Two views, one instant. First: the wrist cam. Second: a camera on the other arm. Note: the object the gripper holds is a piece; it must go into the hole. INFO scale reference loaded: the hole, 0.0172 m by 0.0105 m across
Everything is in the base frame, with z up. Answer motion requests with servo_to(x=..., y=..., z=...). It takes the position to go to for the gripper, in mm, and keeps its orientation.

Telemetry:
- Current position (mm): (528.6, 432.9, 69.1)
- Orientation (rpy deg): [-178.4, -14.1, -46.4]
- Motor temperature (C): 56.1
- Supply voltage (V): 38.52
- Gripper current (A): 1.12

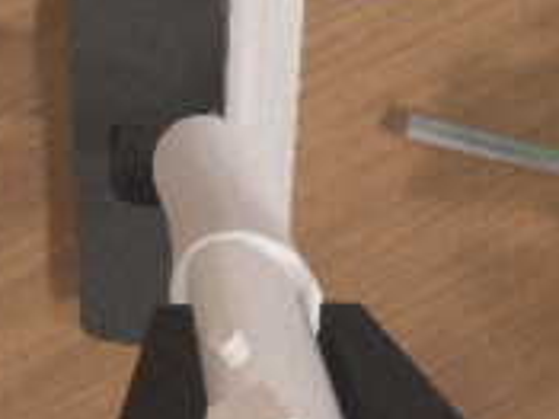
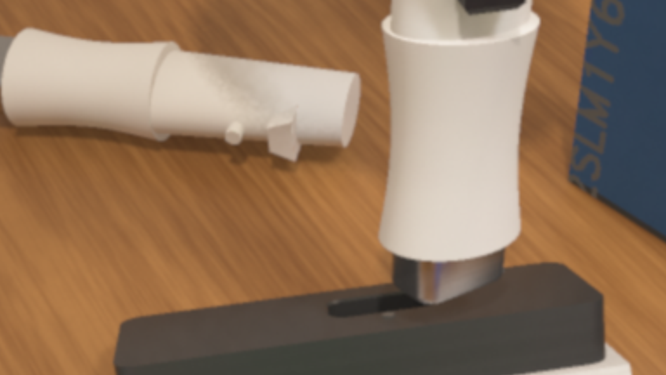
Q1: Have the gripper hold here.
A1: servo_to(x=528.6, y=432.9, z=69.1)

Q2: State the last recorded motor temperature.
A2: 56.1 C
